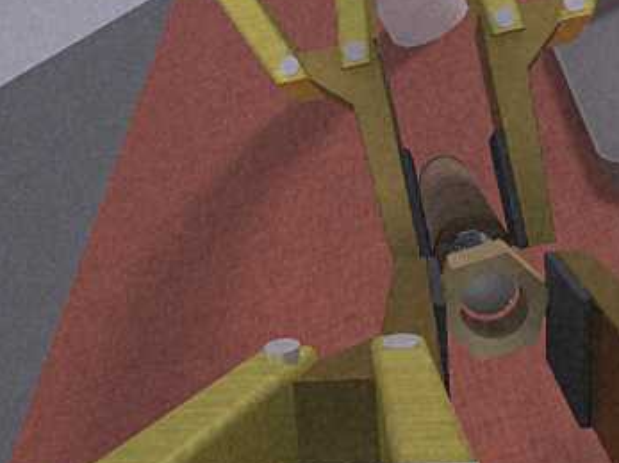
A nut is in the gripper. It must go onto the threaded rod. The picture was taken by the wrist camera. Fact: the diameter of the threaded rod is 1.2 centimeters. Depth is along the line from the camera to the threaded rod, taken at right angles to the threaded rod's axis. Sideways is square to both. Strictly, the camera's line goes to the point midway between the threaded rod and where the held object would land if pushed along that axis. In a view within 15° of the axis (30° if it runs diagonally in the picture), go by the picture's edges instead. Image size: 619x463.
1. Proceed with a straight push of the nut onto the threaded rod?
Yes. It's lined up and straight, so guide it straight on.
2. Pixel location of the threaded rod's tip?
[487, 289]
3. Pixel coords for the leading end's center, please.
[487, 290]
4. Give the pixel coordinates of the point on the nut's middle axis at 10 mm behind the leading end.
[493, 306]
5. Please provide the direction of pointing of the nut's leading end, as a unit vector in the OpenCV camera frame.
[0.03, -0.18, 0.98]
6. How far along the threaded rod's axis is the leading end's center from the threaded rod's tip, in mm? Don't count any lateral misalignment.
0.4 mm
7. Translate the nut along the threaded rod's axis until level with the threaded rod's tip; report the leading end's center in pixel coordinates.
[487, 289]
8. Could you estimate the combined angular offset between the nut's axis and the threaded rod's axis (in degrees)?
0
